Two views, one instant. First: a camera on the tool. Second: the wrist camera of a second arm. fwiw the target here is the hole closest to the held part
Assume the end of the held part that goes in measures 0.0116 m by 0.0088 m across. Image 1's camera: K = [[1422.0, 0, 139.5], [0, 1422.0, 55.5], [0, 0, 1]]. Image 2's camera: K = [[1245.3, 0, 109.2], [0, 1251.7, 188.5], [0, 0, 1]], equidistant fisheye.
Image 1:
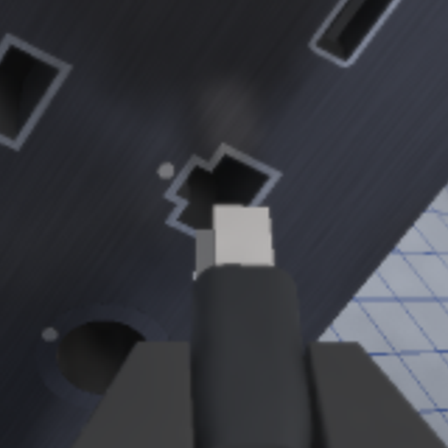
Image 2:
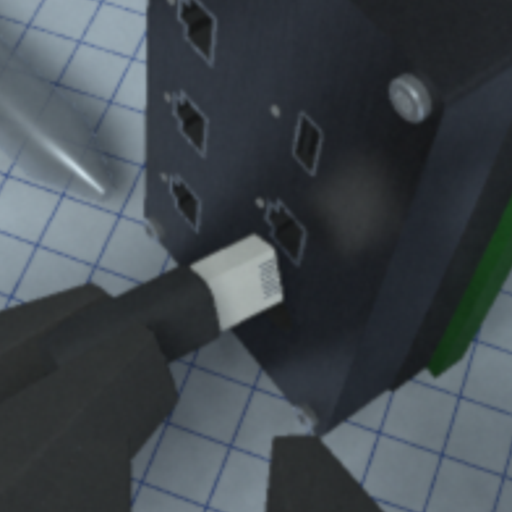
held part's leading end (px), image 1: x=240, y=246
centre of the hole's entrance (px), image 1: x=223, y=198
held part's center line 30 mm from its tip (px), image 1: x=247, y=392
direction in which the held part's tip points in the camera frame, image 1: [0.04, -0.39, 0.92]
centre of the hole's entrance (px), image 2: x=288, y=233
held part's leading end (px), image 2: x=269, y=266
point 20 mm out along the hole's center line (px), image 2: x=204, y=288
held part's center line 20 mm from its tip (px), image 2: x=178, y=312
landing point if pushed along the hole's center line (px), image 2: x=297, y=248
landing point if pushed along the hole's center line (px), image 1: x=236, y=215
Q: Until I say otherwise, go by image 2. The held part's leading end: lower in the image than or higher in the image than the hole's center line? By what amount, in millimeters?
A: lower, 3.2 mm
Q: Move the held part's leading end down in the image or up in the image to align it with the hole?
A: up
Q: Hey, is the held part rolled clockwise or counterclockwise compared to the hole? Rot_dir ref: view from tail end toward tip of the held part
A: counterclockwise
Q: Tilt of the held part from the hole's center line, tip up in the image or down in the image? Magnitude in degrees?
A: down, 6 degrees
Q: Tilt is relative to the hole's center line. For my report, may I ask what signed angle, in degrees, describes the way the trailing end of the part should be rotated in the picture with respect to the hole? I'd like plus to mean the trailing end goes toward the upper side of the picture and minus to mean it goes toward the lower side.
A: -6°
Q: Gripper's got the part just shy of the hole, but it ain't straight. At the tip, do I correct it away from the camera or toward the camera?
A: Toward
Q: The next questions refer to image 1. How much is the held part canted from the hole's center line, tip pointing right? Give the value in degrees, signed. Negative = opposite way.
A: 2
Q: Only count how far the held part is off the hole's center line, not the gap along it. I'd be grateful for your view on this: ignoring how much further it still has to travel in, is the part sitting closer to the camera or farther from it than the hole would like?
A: farther
